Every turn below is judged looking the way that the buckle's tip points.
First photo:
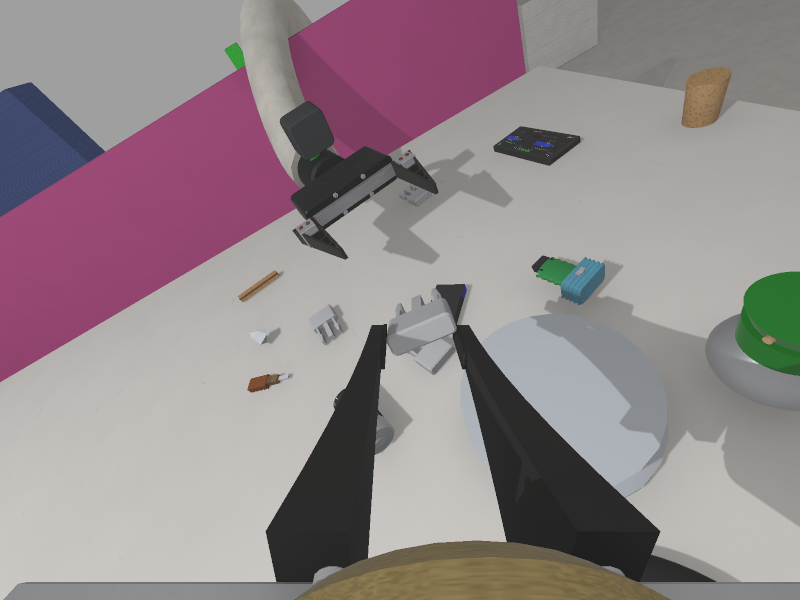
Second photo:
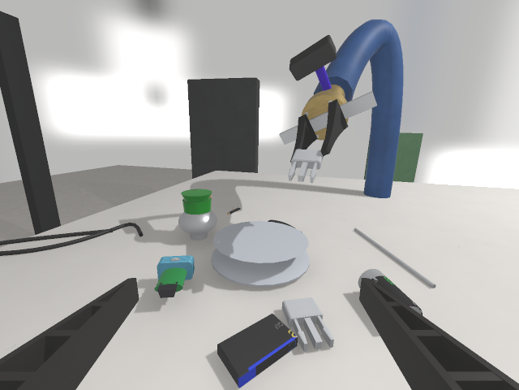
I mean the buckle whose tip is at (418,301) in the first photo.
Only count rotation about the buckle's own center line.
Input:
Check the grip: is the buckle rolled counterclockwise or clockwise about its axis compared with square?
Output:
counterclockwise
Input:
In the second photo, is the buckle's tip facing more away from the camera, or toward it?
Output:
toward
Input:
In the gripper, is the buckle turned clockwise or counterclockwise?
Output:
counterclockwise
